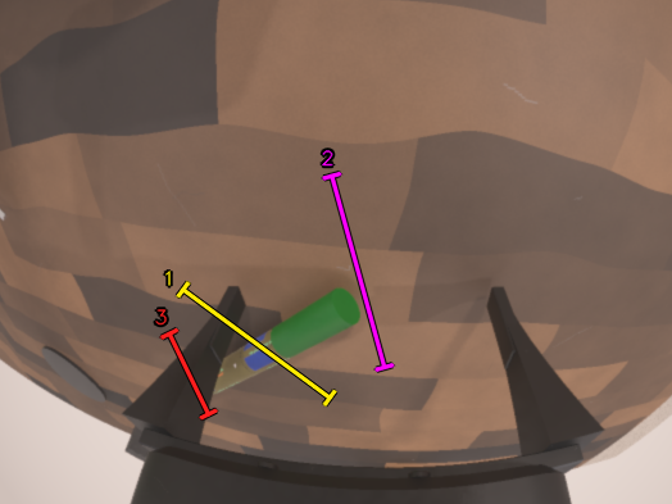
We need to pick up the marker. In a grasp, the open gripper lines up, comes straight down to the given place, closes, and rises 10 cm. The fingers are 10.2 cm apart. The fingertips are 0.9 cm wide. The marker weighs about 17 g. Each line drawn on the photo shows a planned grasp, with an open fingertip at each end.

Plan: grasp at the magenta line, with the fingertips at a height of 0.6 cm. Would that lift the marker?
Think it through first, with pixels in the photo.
Open fingertips: (331, 176) and (384, 367)
Way in: clear.
The fingers overlap it by 0.8 cm from their tips.
They only catch its edge, so the first finger pushes it aside.
Answer: No.
